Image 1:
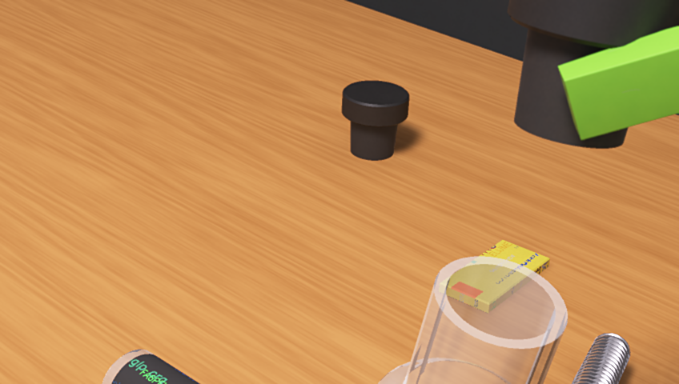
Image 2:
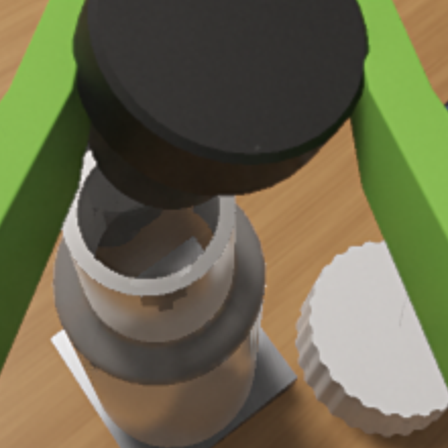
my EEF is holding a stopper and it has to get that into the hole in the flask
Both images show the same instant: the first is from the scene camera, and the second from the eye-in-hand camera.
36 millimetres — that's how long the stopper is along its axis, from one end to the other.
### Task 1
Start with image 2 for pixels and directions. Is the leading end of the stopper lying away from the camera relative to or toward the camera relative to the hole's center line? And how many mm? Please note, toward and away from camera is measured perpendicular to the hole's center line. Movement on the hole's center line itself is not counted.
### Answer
Toward, 5.0 mm
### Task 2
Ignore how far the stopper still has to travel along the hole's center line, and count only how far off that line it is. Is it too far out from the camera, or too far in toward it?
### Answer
Too far in toward the camera, 5.0 mm.
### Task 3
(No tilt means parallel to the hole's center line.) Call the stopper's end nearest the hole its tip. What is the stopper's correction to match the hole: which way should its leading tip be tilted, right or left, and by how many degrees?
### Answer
Right, 16.1 degrees
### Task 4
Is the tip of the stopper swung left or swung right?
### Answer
It's swung left.
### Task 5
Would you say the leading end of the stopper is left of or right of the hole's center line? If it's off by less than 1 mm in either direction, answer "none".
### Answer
Right
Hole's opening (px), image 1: x=500, y=300
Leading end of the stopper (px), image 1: x=568, y=130
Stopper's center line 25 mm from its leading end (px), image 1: x=593, y=20
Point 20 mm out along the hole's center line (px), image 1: x=523, y=235
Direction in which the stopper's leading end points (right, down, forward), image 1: [-0.15, 0.93, 0.33]
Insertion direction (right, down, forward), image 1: [-0.19, 0.80, 0.58]
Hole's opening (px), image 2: x=148, y=207
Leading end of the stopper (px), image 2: x=166, y=130
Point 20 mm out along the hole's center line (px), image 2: x=142, y=168
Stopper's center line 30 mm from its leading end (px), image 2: x=222, y=41
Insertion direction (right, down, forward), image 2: [0.00, 0.54, 0.84]
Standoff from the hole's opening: 46.2 mm
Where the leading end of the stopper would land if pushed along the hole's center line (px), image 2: x=176, y=228
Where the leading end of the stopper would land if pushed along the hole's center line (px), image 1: x=513, y=287
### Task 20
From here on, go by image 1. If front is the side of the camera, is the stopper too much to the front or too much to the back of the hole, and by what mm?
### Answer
Too much to the back, 6.6 mm.
